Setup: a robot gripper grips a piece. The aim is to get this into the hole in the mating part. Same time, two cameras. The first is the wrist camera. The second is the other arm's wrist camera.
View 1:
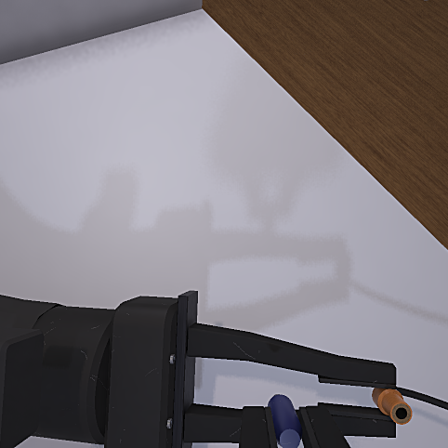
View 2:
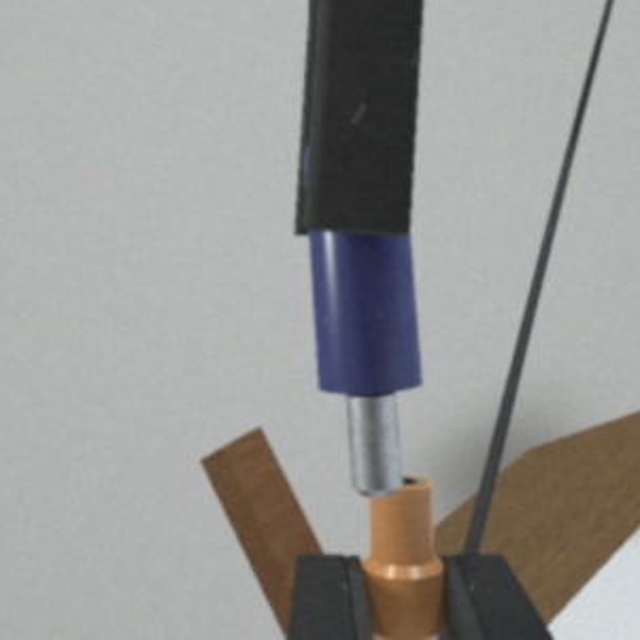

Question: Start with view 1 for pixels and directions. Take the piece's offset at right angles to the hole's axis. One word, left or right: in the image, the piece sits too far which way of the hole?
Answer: left
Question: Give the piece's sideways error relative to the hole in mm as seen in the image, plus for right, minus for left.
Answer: -63 mm
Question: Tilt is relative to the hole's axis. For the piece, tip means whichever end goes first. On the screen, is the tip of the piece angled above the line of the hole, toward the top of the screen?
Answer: No
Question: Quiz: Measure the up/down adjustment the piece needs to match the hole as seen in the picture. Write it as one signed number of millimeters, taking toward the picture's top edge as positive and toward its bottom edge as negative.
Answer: -12 mm
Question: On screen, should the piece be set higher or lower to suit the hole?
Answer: lower
